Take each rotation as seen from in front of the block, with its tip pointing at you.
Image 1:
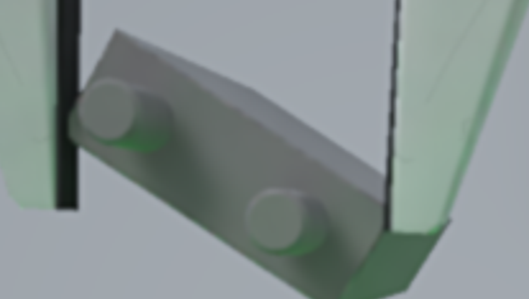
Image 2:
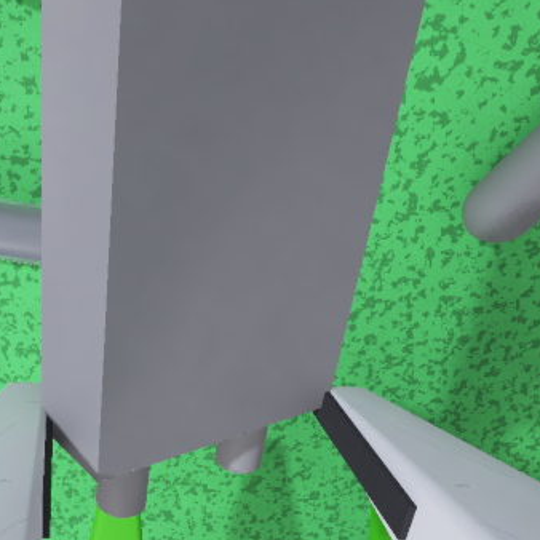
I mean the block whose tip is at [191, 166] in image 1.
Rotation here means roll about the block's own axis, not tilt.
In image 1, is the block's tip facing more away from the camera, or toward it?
Toward
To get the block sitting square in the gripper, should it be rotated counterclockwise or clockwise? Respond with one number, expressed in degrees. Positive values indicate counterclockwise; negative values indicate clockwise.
29
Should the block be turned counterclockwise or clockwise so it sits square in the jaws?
Counterclockwise
